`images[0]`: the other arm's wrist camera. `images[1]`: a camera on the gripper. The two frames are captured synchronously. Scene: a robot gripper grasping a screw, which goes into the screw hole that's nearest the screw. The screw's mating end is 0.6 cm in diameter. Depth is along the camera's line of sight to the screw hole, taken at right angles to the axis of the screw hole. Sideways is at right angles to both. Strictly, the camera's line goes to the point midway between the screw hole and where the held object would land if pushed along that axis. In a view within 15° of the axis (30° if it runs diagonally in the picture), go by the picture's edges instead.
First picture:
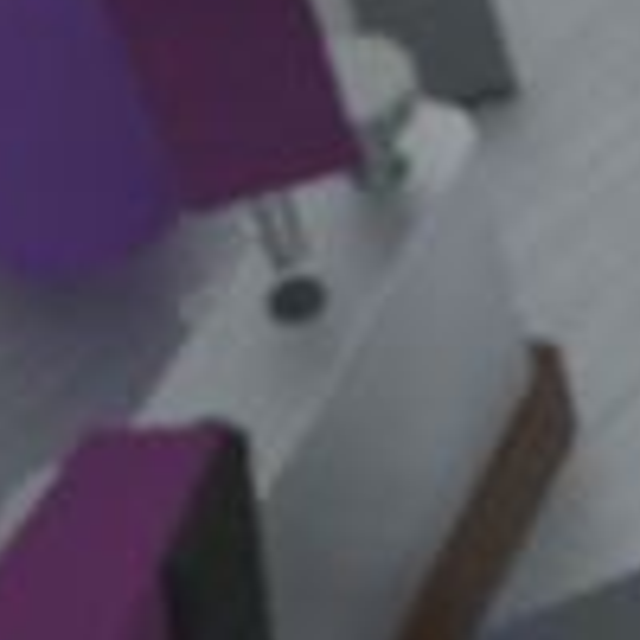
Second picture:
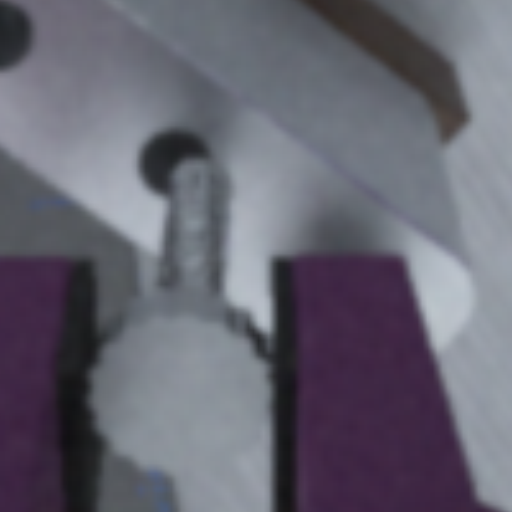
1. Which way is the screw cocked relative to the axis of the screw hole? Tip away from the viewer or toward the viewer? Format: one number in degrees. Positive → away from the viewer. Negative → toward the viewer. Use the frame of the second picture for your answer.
-1.4
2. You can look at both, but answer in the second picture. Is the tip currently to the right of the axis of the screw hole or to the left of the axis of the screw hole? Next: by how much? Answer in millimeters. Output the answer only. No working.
3 mm right
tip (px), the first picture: [282, 255]
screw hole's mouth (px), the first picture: [296, 299]
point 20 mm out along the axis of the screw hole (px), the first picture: [252, 180]
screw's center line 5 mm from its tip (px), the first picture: [272, 226]
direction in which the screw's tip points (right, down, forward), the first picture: [0.04, 0.58, 0.81]
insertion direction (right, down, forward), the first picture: [0.07, 0.59, 0.80]
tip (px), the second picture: [201, 185]
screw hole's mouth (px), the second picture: [175, 164]
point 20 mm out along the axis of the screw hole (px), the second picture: [168, 253]
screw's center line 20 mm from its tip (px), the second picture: [191, 283]
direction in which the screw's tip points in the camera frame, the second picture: [0.01, -0.46, 0.89]
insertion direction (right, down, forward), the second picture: [-0.01, -0.44, 0.90]
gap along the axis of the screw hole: 5 mm
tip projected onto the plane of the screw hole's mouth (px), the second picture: [201, 164]
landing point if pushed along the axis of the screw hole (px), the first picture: [292, 283]
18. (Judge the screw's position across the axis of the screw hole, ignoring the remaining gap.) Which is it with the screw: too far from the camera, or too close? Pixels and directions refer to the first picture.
Too far from the camera, 3 mm.
